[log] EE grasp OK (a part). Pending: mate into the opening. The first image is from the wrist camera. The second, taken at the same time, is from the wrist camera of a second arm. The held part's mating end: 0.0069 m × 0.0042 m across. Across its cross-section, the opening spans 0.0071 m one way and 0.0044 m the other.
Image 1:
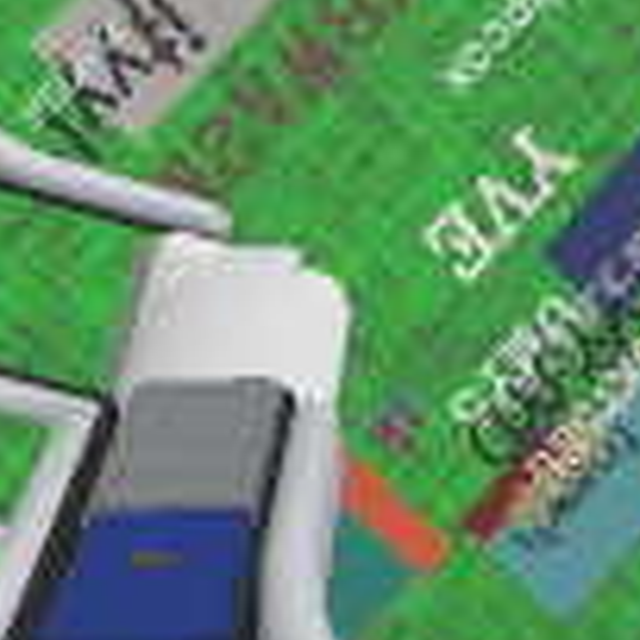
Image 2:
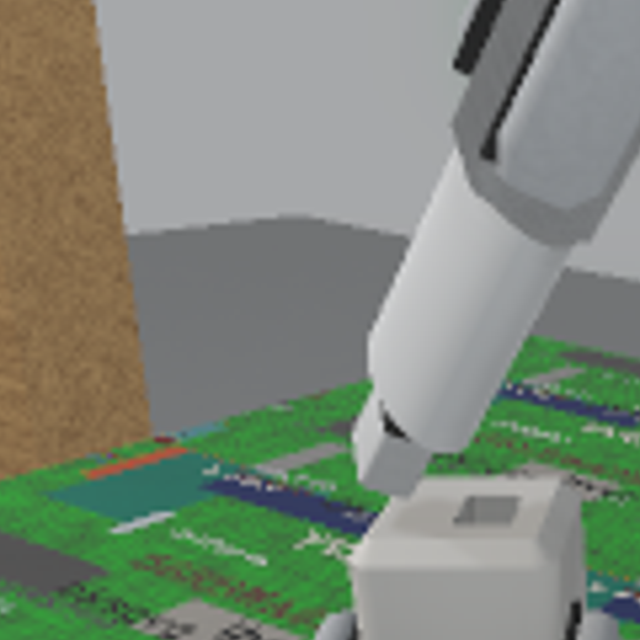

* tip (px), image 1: (262, 269)
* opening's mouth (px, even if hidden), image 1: (225, 358)
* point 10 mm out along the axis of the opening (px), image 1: (247, 364)
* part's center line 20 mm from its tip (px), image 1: (227, 390)
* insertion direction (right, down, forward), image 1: [-0.34, -0.10, 0.94]
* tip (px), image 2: (380, 467)
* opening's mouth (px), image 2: (489, 509)
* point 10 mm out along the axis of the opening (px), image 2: (476, 383)
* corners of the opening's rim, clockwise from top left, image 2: (470, 494), (524, 494), (509, 525), (452, 525)
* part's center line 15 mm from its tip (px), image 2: (457, 309)
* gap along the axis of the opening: 0.3 cm
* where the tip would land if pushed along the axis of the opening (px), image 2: (386, 507)
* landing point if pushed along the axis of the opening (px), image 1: (255, 269)

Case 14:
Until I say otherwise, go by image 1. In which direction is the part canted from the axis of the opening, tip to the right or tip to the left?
right

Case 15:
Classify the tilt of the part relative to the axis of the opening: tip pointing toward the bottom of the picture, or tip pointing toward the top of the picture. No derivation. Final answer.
up

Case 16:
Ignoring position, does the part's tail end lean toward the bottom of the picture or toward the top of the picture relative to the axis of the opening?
down

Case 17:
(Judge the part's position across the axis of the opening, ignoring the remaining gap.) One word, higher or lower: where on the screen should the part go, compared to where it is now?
lower

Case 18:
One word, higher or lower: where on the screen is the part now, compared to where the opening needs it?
higher

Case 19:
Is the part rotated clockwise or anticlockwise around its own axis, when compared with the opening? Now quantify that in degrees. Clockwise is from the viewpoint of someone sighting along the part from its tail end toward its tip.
22.4° anticlockwise

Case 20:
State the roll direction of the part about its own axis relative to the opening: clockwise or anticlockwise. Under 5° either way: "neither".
anticlockwise
